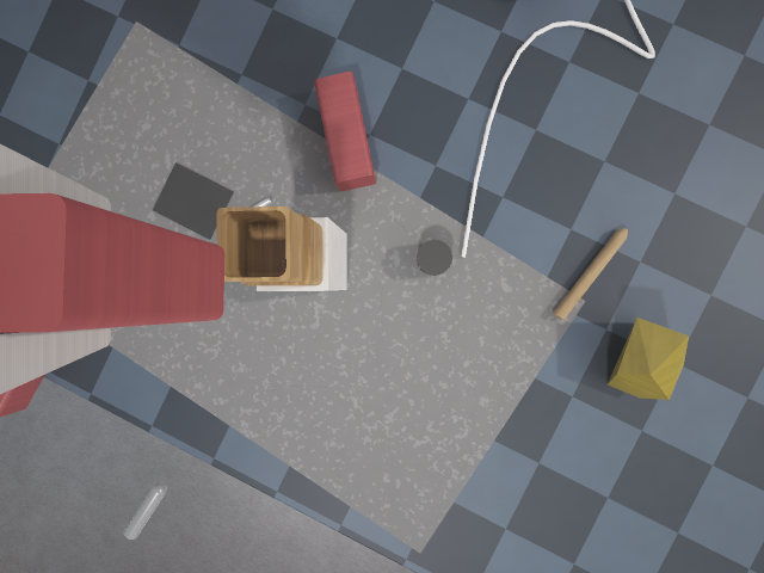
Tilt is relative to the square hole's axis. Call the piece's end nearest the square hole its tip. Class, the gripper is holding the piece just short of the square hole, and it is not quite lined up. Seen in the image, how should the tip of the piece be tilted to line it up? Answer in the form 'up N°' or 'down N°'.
up 2.5°
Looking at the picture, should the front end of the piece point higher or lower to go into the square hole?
higher
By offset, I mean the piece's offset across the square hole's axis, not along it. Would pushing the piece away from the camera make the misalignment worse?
Yes
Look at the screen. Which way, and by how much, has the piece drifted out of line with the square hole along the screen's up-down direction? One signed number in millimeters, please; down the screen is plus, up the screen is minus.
+19.4 mm
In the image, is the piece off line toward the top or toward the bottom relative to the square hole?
Toward the bottom
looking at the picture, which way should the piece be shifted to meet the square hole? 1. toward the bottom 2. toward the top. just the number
2
